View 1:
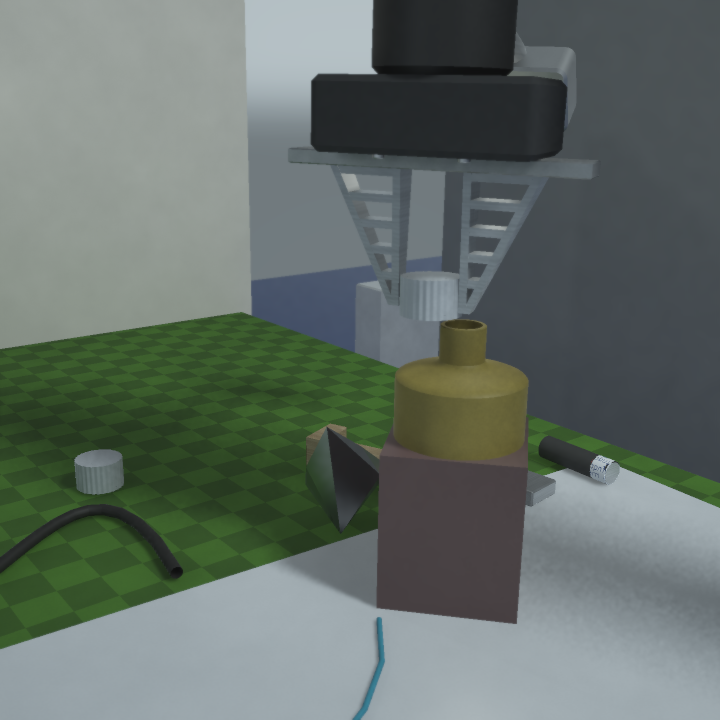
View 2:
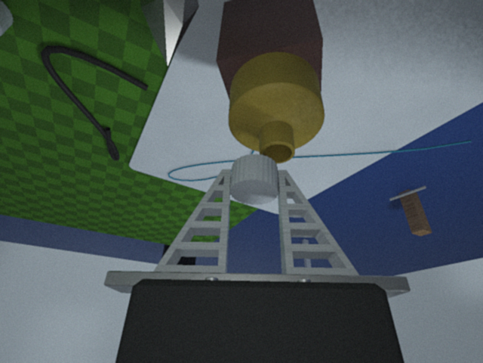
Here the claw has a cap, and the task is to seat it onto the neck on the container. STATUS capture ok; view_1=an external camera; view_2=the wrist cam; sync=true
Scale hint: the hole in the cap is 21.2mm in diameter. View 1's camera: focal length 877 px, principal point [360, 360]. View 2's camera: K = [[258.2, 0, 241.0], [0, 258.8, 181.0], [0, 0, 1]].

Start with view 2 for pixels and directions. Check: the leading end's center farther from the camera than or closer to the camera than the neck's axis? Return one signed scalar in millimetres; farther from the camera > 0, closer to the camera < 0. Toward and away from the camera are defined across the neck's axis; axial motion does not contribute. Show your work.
View 2: leading end at [254, 168], neck at [277, 153]
View 1: leading end at [430, 314], neck at [463, 324]
Let g be the gap along the axis, d the offset away from view 2's camera, and s the offset to the right in view 2
s ≈ -12.7 mm
In view 2 it looks 7.4 mm out along the axis: 0.79 g + 0.62 d + 0.03 s = 7.4
In view 1 it looks 3.5 mm out along the axis: 0.97 g - 0.23 d - 0.05 s = 3.5
Solving: g = 4.6 mm, d = 6.7 mm
Answer: +6.7
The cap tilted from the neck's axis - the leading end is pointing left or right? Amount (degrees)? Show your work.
Leading end at [254, 168]
10 mm back along its center line: [254, 183]
If it were straight, that would be at [254, 183]
The difference has a component of 0.4 px left
At about 1.83 px/mm, that's 0.4 / 1.83 = 0.2 mm
Its back end leans asin(0.2 / 10) = 1° that way, so its leading end points right
Answer: 1° right
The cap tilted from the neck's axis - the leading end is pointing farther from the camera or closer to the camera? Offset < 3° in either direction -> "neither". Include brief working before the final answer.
Leading end at [254, 168]
10 mm back along its center line: [254, 183]
If it were straight, that would be at [254, 183]
The difference has a component of 0.3 px closer to the camera
At about 0.97 px/mm, that's 0.3 / 0.97 = 0.3 mm
Its back end leans asin(0.3 / 10) = 2° that way, so its leading end points farther from the camera
Answer: neither
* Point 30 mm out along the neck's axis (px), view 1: [467, 253]
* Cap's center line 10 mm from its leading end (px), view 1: [431, 290]
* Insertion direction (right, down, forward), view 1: [-0.01, 0.96, 0.28]
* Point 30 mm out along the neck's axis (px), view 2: [279, 202]
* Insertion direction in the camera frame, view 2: [0.03, -0.85, 0.53]
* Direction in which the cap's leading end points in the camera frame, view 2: [0.05, -0.83, 0.56]
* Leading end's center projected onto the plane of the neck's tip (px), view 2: [254, 161]
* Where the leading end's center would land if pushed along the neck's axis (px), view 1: [430, 325]
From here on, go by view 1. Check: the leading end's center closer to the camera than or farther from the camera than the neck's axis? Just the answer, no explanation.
Closer
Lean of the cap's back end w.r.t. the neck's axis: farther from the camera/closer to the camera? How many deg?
2° farther
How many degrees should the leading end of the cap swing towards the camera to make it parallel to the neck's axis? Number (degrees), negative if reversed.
-2
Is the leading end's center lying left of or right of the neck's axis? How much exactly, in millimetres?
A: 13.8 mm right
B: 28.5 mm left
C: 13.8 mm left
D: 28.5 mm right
C
